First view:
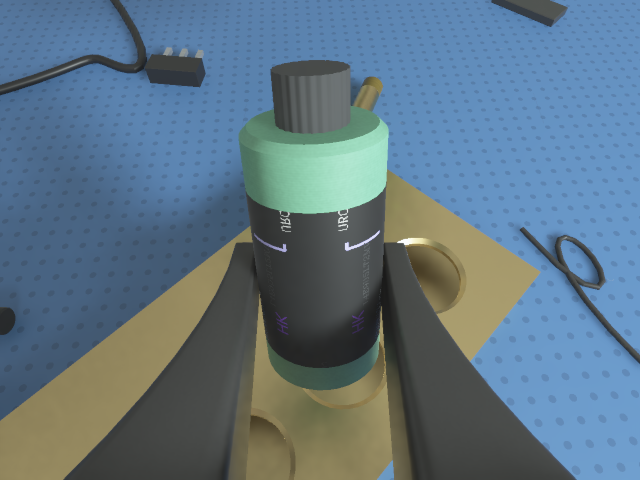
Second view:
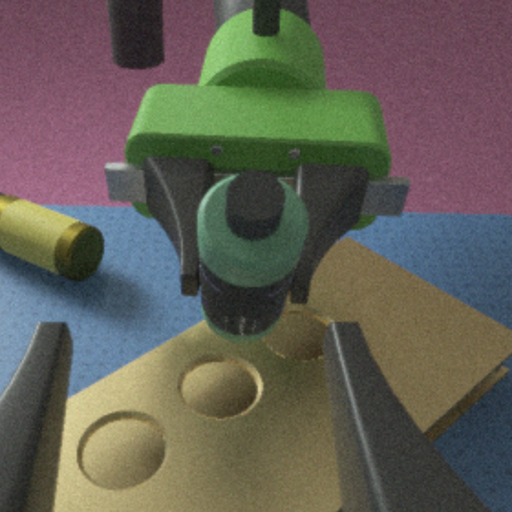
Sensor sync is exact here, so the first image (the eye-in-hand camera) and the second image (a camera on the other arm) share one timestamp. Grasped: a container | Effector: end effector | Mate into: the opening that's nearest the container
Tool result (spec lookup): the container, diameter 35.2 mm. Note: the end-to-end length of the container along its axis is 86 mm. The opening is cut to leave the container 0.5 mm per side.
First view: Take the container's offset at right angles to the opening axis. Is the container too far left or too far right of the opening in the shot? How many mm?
Left, 6.9 mm
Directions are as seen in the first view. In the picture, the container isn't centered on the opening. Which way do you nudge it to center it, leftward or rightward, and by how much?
Rightward, 6.9 mm
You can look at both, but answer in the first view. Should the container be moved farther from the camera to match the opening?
Yes
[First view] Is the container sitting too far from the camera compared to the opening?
No
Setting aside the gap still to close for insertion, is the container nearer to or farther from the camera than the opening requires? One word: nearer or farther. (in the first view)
nearer
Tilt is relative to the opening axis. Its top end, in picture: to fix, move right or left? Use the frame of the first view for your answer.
right
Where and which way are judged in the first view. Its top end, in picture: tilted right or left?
left
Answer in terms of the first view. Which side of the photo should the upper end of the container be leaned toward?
The right.
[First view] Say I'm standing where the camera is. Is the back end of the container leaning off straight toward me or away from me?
Away
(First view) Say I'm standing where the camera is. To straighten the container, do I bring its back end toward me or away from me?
Toward
